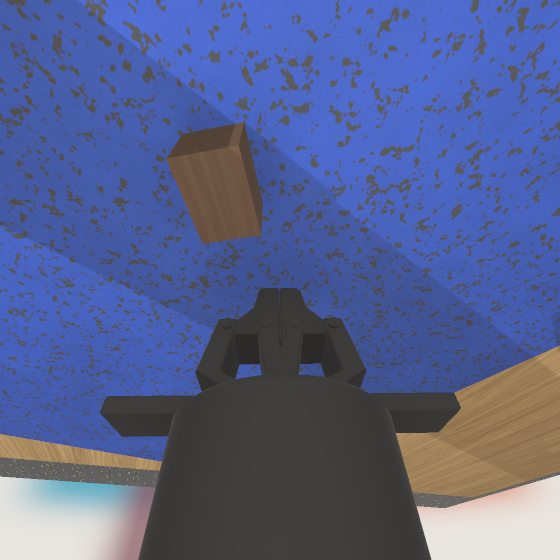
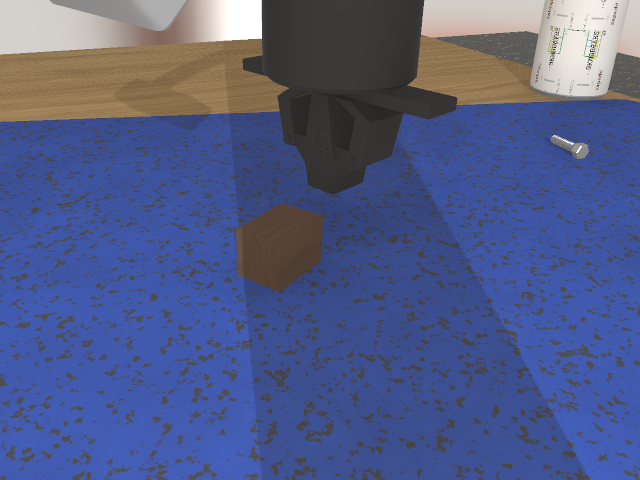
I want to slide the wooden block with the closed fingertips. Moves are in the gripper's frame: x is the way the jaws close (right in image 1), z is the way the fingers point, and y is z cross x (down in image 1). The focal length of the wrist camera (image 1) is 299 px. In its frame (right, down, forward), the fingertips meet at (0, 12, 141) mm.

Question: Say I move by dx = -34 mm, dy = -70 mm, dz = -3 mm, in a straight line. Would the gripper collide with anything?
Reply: Yes
